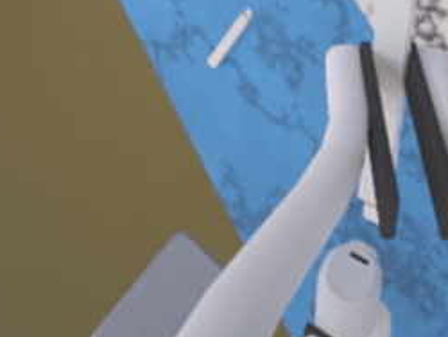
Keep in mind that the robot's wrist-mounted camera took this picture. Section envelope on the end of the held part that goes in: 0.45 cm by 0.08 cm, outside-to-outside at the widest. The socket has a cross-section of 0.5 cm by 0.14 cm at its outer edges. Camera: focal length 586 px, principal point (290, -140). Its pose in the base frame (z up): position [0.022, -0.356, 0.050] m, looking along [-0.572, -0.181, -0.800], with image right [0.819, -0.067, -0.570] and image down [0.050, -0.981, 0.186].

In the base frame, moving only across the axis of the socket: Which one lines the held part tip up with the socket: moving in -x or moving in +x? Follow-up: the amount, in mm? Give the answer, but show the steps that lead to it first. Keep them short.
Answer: Move right ≈ -2.2 mm, along [0.92, -0.14, -0.38]
Move away from the camera ≈ 3.4 mm, along [-0.36, 0.16, -0.92]
x: -2.2 × 0.92 + 3.4 × -0.36 = -3.2 mm
Final answer: -x, 3.2 mm
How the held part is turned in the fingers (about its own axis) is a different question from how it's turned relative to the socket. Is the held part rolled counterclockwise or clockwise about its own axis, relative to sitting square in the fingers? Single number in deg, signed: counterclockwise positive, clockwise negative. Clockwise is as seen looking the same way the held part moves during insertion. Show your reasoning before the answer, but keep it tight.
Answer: Across its tip, its midline runs from (364, 215) to (381, 224)
Square in the fingers, that would run from (363, 219) to (382, 220)
So it's rolled about 31° clockwise
Final answer: -31
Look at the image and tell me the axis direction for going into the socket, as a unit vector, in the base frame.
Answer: [-0.18, -0.98, -0.09]
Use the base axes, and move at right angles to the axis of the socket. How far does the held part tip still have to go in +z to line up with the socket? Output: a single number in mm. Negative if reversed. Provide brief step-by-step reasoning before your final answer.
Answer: Move right ≈ -2.2 mm, along [0.92, -0.14, -0.38]
Move away from the camera ≈ 3.4 mm, along [-0.36, 0.16, -0.92]
z: -2.2 × -0.38 + 3.4 × -0.92 = -2.3 mm
Final answer: -2.3
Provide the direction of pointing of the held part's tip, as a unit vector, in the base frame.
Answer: [-0.18, -0.98, -0.09]
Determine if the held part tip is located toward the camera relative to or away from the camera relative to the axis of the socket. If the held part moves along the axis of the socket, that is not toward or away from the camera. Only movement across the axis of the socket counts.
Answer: Toward
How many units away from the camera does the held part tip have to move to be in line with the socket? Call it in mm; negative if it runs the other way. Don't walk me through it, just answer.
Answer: 3.4
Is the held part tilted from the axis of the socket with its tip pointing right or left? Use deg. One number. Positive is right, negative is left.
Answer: 0
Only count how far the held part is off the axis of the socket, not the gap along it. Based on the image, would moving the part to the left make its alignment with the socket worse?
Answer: No
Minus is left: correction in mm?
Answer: -2.2 mm
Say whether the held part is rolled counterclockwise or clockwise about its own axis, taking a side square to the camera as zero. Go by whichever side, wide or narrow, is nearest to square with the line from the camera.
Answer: Clockwise
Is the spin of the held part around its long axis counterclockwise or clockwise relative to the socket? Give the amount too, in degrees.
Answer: Clockwise, 1°
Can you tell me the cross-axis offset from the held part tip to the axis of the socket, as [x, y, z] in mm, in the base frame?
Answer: [-3.2, 0.8, -2.3]
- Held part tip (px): (372, 219)
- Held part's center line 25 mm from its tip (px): (381, 137)
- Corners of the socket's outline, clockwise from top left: (351, 251), (369, 261), (367, 265), (349, 255)
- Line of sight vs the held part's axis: 39°
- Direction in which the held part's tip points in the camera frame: [-0.03, 0.94, 0.35]
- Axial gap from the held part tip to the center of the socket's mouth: 18.5 mm
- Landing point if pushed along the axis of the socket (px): (366, 273)
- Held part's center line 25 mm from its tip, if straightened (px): (382, 138)
